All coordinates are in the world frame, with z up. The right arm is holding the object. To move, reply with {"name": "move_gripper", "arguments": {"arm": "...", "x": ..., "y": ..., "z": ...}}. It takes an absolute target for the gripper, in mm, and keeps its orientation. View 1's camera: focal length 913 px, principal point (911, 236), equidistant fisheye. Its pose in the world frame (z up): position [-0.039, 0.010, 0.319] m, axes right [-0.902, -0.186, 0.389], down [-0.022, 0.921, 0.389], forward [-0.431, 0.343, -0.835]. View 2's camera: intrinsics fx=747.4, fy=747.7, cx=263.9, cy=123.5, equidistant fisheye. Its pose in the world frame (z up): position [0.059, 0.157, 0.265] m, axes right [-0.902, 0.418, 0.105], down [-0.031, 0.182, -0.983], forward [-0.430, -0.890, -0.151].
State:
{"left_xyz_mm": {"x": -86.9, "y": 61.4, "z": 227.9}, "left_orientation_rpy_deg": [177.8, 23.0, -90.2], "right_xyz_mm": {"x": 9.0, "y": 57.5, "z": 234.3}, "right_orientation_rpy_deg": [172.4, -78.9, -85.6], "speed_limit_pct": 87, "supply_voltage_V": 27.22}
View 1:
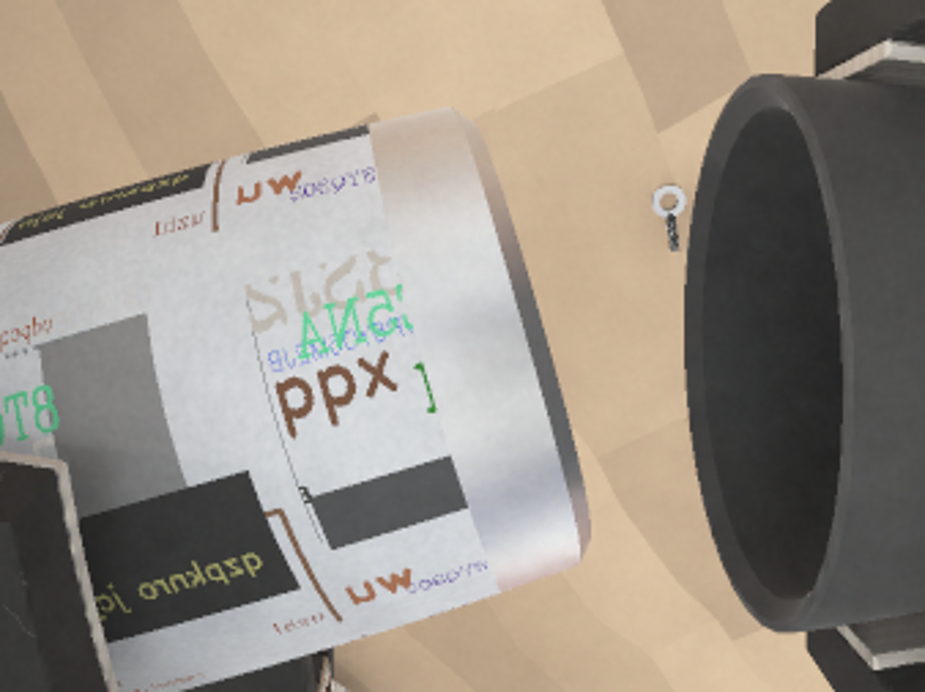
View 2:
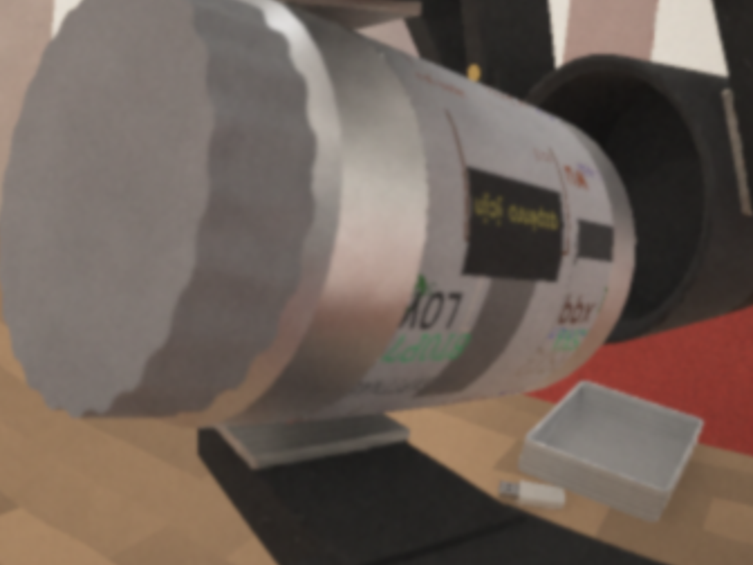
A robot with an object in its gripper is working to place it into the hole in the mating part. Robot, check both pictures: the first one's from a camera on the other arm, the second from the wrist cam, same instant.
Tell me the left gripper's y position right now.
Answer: 61.4
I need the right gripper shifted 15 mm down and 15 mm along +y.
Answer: {"name": "move_gripper", "arguments": {"arm": "right", "x": 9.0, "y": 72.5, "z": 219.3}}
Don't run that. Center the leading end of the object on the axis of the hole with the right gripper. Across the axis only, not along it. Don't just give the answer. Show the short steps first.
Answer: Now at {"x": 9.0, "y": 57.5, "z": 234.3}
Move by {"x": -0.2, "y": -2.3, "z": 9.4}
x: 9.0 - 0.2 = 8.8
y: 57.5 - 2.3 = 55.2
z: 234.3 + 9.4 = 243.7
Final answer: {"name": "move_gripper", "arguments": {"arm": "right", "x": 8.8, "y": 55.2, "z": 243.7}}
